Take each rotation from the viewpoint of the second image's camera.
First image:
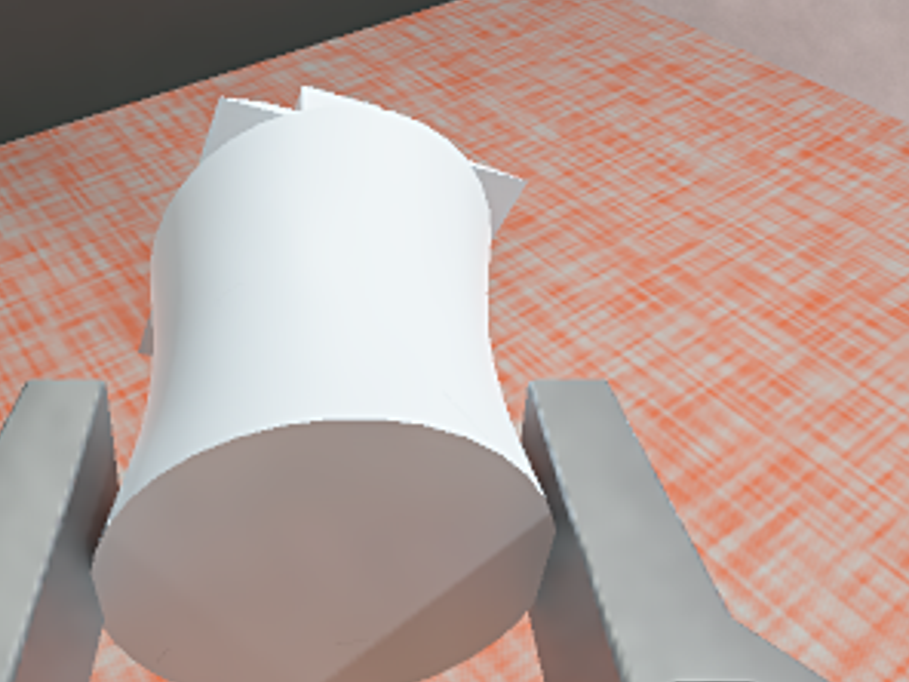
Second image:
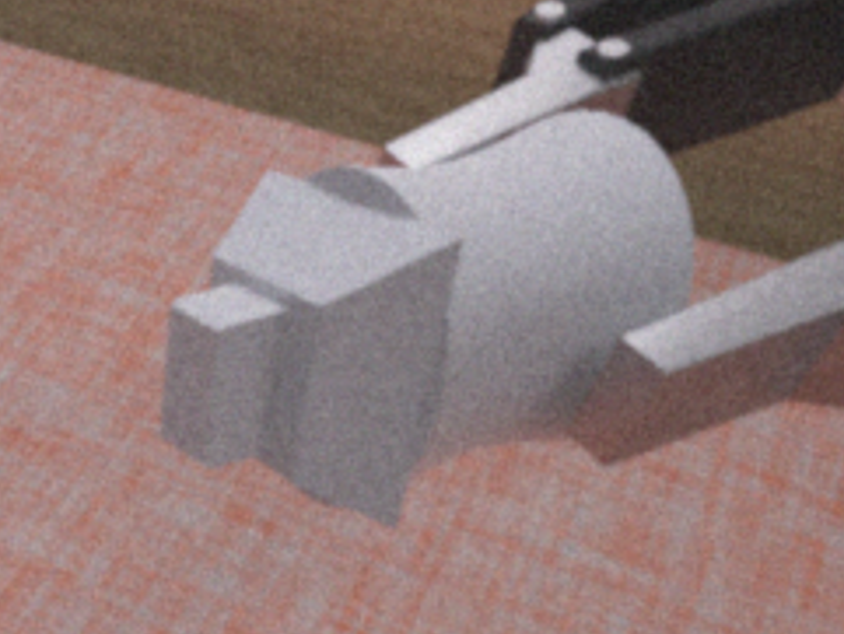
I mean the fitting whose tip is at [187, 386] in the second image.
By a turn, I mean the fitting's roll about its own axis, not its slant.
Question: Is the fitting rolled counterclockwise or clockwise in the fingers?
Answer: Counterclockwise
